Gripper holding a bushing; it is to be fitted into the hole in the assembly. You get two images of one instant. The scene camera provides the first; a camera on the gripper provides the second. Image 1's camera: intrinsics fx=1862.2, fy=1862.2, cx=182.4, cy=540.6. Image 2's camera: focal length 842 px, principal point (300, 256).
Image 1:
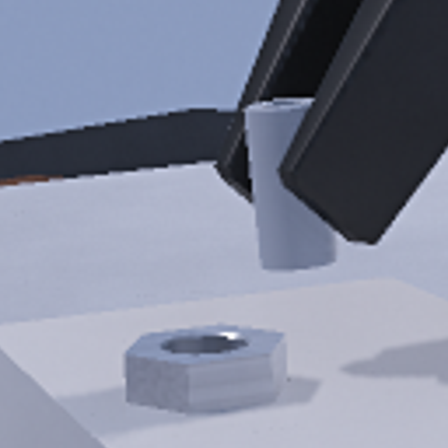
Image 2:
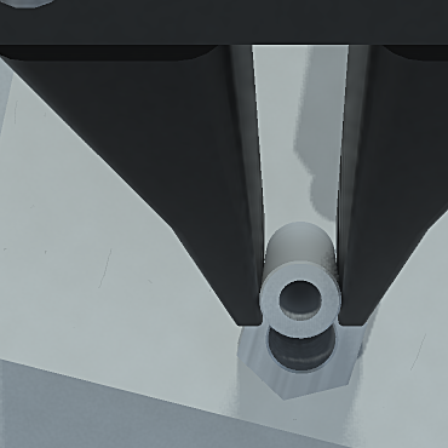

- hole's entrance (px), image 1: (205, 343)
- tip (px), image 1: (299, 262)
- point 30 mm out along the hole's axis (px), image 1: (191, 88)
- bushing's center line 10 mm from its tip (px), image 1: (291, 181)
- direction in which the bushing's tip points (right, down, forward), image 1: [0.12, 0.94, 0.32]
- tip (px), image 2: (300, 255)
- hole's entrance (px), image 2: (302, 339)
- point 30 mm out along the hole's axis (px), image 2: (312, 422)
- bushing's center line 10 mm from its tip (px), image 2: (300, 276)
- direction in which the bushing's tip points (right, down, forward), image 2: [0.00, -0.28, 0.96]
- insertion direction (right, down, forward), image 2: [-0.04, -0.23, 0.97]
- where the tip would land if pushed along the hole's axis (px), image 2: (298, 243)
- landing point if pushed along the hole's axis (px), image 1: (301, 321)
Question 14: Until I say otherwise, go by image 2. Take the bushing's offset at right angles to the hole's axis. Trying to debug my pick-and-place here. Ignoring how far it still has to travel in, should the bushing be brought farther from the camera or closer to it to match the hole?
Farther
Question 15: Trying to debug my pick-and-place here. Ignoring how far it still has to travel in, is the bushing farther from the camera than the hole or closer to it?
Closer
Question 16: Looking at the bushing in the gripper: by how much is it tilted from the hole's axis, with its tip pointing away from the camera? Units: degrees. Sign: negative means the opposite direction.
-2.5
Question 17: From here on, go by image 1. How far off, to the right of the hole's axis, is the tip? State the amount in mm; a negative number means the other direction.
12
